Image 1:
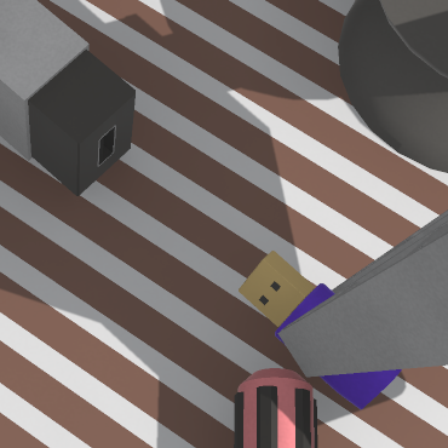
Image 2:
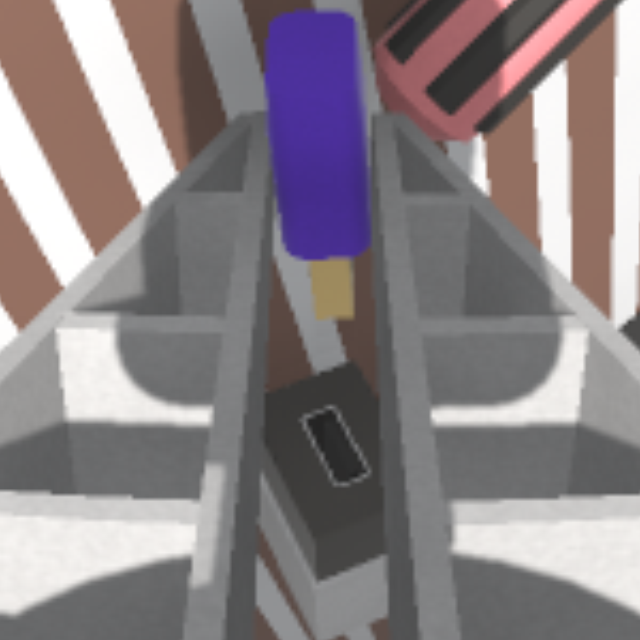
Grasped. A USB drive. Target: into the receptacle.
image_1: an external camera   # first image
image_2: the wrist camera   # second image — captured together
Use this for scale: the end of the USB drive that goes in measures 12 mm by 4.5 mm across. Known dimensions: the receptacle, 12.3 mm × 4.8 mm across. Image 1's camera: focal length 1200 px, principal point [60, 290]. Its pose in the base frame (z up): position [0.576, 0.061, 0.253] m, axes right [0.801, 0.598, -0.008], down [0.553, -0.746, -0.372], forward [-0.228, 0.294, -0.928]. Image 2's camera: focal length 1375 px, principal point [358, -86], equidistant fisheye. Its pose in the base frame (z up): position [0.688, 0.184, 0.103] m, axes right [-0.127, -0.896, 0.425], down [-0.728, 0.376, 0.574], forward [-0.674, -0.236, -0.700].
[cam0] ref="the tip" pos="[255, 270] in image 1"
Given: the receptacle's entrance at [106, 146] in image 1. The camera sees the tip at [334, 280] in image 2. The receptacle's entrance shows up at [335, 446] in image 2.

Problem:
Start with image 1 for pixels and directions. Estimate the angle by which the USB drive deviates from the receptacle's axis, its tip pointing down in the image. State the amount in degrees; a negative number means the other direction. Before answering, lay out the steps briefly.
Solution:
Tip at [255, 270]
30 mm back along its center line: [361, 366]
If it were straight, that would be at [363, 363]
The difference has a component of 3.5 px down in the image
At about 4.82 px/mm, that's 3.5 / 4.82 = 0.7 mm
Its back end leans asin(0.7 / 30) = 1° that way, so its tip points up in the image
Answer: -1
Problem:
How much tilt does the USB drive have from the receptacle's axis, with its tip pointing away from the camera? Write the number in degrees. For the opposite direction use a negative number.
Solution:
-5
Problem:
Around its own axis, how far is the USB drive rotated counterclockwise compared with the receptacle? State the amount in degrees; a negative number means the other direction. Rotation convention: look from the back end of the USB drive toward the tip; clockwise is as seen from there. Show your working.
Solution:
Across its tip, its midline runs from [242, 286] to [268, 254]
Matched to the receptacle, that would run from [249, 279] to [261, 260]
So it's rolled about 24° clockwise
Answer: -24
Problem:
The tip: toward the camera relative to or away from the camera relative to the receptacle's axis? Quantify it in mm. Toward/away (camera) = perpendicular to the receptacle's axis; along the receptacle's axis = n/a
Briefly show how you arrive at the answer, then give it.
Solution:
Image 1: tip at [255, 270], receptacle at [106, 146]
Image 2: tip at [334, 280], receptacle at [335, 446]
Let g be the gap along the axis, d the offset away from image 1's camera, and s the offset downward in image 1
s ≈ -0.5 mm
In image 1 it looks 41.5 mm out along the axis: 0.95 g + 0.32 d = 41.5
In image 2 it looks 0.6 mm across the axis (right is positive): -0.71 d + 0.7 s = 0.6
Solving: g = 44.1 mm, d = -1.3 mm
Answer: Toward, 1.3 mm
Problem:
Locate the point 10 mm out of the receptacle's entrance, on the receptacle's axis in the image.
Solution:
[138, 174]
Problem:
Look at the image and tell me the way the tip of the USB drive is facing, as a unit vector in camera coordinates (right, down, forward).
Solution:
[-0.72, -0.67, 0.18]
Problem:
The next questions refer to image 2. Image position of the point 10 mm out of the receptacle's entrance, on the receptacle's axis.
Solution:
[334, 412]
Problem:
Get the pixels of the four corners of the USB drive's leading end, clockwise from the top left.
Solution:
[316, 244], [353, 242], [353, 319], [315, 320]
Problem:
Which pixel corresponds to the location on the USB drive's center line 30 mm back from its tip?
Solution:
[316, 97]
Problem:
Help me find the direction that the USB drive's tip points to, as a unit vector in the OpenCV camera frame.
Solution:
[0.05, 0.82, 0.57]
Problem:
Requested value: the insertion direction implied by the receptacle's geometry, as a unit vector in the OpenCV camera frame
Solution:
[0.00, 0.77, 0.63]
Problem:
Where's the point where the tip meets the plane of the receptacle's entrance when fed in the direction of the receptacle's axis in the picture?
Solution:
[339, 453]
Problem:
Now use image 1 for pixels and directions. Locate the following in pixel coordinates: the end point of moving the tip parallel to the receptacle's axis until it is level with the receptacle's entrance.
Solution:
[106, 143]
